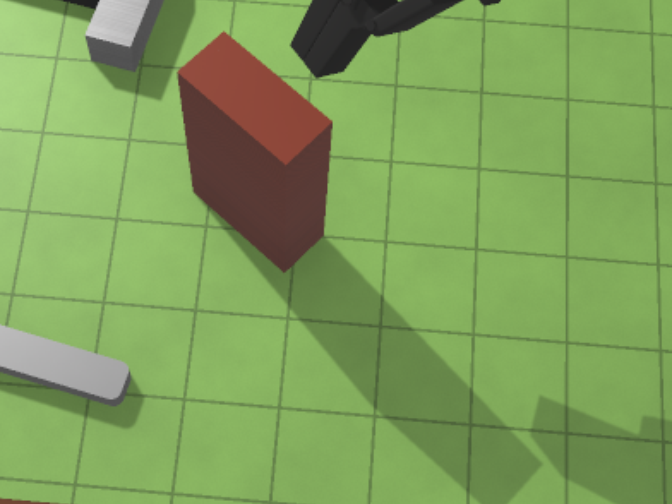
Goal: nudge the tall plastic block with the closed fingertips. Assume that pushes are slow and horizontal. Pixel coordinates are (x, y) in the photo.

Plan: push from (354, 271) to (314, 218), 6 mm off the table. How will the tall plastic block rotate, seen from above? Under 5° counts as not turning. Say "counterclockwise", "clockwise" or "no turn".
counterclockwise
